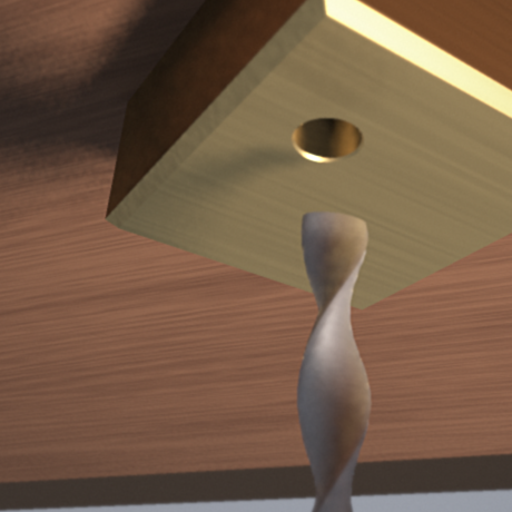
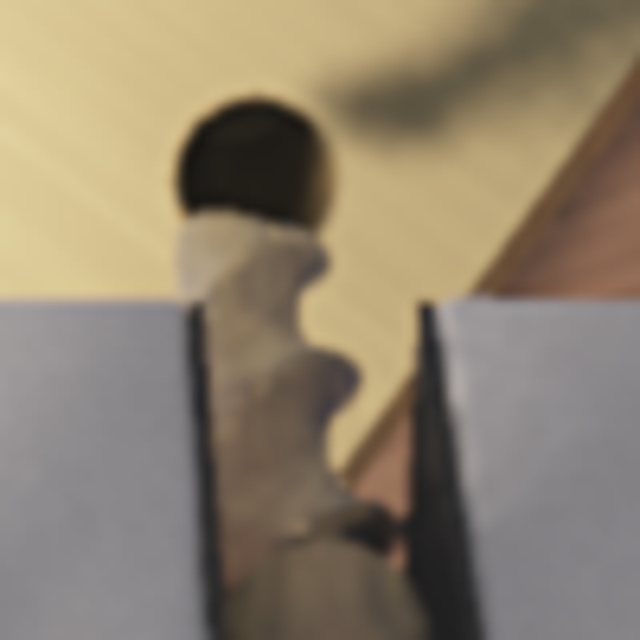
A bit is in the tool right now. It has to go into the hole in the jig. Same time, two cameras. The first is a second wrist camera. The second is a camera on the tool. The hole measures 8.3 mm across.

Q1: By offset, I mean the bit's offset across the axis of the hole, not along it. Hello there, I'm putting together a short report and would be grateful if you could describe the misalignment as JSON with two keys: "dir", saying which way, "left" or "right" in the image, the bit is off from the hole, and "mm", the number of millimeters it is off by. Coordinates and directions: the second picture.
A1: {"dir": "left", "mm": 1.1}
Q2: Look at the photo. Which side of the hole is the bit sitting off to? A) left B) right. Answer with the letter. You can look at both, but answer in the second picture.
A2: A
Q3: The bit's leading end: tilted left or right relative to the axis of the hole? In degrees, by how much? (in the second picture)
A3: Right, 1°
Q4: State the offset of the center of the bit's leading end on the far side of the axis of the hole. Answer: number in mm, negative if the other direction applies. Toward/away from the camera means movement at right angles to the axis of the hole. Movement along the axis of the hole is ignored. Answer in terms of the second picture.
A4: 0.1
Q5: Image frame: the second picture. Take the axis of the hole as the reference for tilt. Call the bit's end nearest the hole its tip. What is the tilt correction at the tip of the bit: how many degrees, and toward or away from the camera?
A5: 2° toward the camera
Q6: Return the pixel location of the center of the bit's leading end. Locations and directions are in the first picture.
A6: [334, 220]
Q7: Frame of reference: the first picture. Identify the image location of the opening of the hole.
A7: [327, 140]
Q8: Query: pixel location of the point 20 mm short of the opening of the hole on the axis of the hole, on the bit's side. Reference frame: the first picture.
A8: [323, 286]
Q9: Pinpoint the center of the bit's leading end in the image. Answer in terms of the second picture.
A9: [250, 255]
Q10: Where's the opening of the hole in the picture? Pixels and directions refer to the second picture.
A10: [256, 181]
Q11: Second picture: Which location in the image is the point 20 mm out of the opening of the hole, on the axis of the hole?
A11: [285, 300]
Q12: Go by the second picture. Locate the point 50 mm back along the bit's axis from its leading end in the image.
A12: [321, 632]
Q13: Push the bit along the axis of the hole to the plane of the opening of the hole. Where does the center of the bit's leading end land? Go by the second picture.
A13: [235, 188]
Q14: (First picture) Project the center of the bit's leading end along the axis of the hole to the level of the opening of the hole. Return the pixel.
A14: [336, 138]
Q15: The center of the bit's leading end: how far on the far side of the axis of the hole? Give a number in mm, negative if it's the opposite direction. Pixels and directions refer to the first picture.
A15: -0.4
